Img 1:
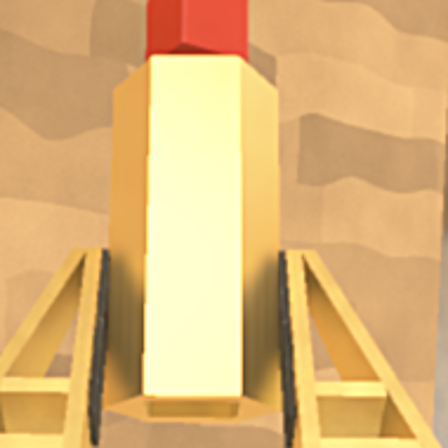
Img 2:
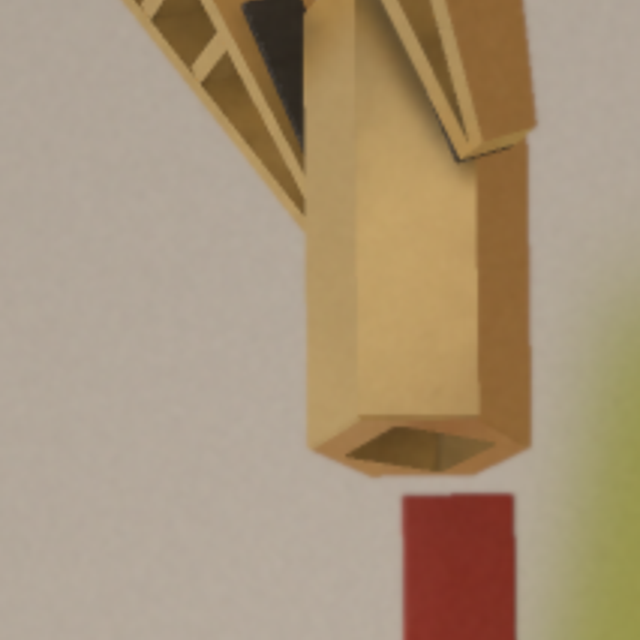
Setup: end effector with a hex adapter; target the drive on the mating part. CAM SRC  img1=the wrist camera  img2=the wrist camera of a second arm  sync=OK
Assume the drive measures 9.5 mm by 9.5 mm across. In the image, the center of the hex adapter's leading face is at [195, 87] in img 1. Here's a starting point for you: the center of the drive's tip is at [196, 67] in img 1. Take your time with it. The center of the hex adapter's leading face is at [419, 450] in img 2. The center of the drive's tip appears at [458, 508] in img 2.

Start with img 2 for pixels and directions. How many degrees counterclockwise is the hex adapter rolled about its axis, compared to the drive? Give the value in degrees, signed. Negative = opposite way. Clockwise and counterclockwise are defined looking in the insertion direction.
31

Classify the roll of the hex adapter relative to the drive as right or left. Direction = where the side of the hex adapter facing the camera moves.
Right

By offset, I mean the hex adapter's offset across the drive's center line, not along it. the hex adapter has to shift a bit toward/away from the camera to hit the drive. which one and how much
away, 1.9 mm

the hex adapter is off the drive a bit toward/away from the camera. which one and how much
toward, 1.9 mm

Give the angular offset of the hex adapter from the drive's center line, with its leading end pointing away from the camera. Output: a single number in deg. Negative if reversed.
0

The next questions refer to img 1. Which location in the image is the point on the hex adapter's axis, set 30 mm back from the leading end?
[193, 337]

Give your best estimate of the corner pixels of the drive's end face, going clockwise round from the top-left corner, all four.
[142, 73], [182, 41], [250, 61], [208, 91]

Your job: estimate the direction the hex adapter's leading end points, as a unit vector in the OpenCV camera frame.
[0.01, -0.95, 0.30]

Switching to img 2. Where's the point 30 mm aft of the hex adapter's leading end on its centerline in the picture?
[416, 105]

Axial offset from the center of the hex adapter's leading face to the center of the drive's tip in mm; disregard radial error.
4.5 mm

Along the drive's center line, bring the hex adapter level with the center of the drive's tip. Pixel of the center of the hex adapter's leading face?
[420, 502]

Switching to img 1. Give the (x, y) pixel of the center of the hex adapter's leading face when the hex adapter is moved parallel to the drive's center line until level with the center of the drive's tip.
[196, 52]

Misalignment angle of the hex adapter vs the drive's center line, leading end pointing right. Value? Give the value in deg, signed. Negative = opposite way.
0
